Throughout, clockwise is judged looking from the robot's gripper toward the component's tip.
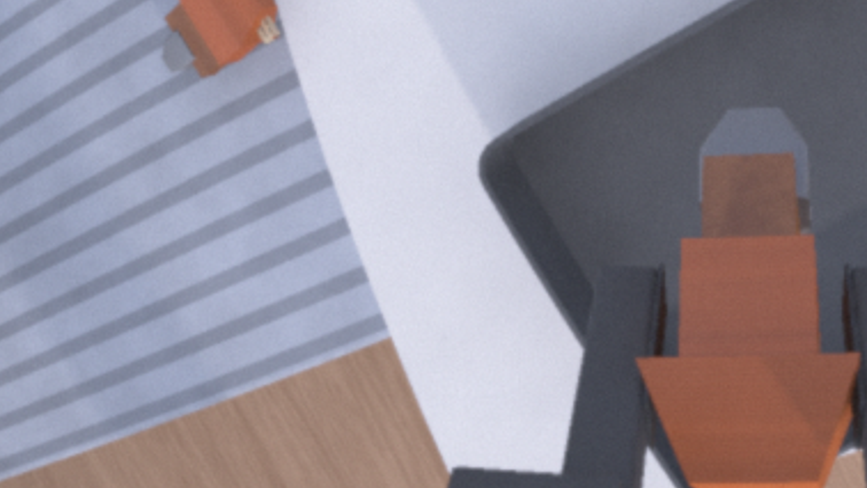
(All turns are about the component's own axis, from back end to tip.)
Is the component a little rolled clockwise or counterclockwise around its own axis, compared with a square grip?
Counterclockwise
